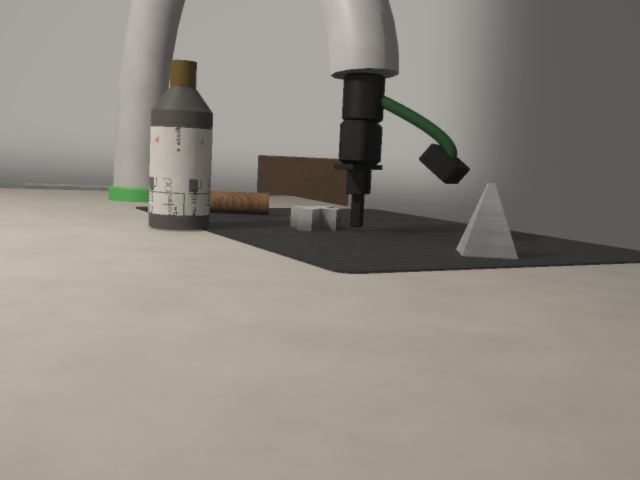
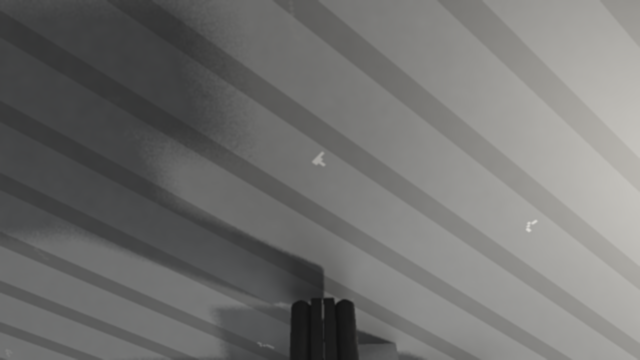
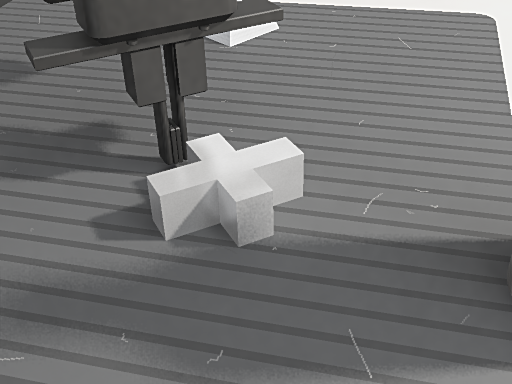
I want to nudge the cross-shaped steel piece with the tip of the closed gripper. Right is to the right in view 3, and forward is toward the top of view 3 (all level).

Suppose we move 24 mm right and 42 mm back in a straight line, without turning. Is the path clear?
No
